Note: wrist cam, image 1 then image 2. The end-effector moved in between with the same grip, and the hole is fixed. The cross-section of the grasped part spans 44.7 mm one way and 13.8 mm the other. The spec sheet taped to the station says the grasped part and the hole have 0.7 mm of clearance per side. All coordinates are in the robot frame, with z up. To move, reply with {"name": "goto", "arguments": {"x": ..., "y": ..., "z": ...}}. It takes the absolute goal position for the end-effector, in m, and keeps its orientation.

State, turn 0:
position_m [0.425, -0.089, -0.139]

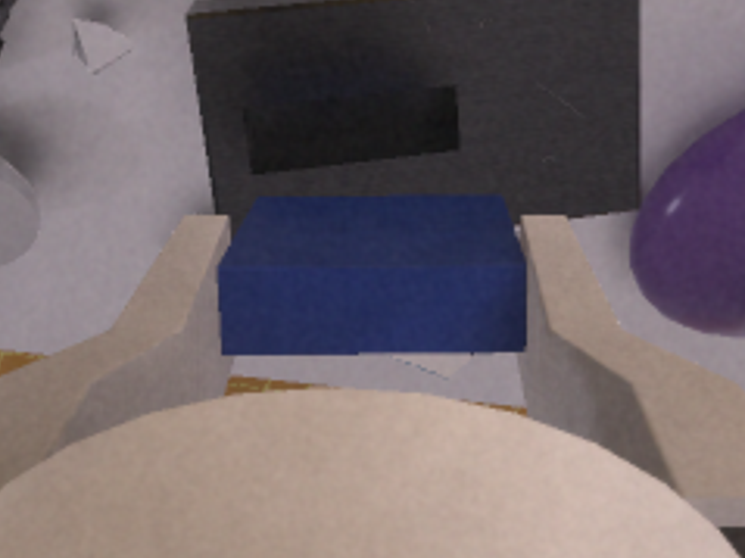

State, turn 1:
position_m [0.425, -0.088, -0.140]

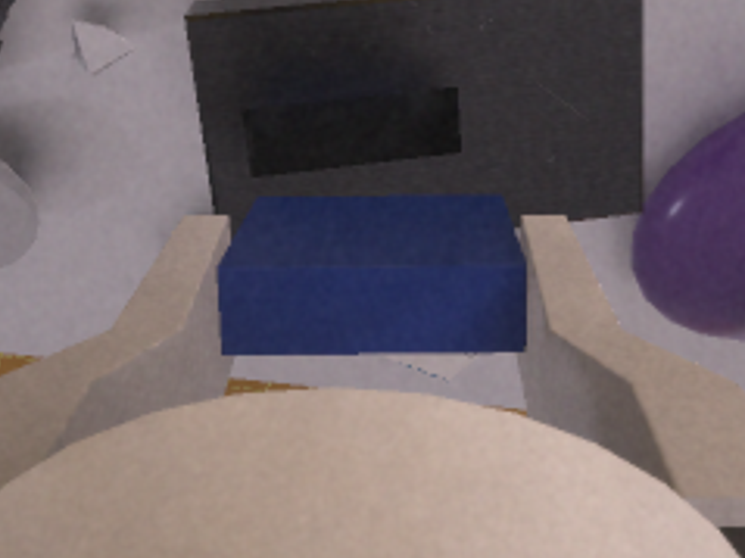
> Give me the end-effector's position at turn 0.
[0.425, -0.089, -0.139]

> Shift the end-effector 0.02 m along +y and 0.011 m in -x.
{"name": "goto", "arguments": {"x": 0.414, "y": -0.068, "z": -0.140}}
